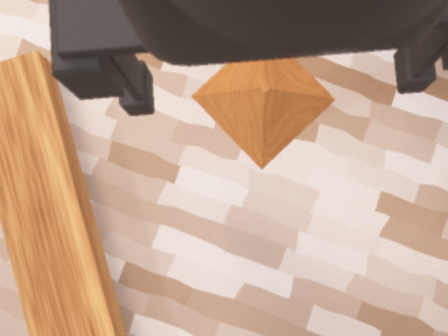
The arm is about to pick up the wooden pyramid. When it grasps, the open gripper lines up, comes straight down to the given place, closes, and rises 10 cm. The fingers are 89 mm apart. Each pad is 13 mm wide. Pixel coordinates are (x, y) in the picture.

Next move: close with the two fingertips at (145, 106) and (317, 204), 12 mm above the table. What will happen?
The fingers miss it, and close on air.
